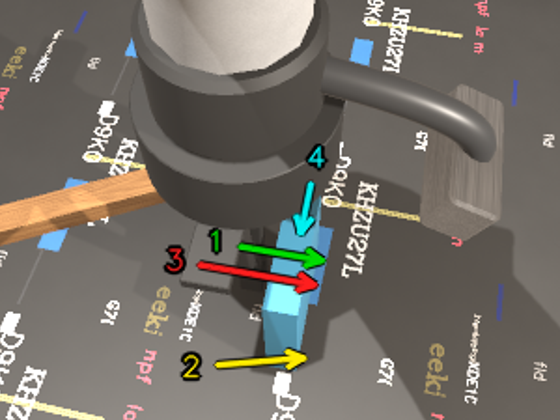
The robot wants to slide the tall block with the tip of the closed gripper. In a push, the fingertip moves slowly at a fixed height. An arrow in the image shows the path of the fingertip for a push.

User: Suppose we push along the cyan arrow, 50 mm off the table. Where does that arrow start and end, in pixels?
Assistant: From (310, 184) to (300, 232)

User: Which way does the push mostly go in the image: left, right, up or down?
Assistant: down

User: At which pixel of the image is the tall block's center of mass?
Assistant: (292, 281)

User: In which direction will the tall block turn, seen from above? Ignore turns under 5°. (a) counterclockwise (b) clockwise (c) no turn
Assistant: c
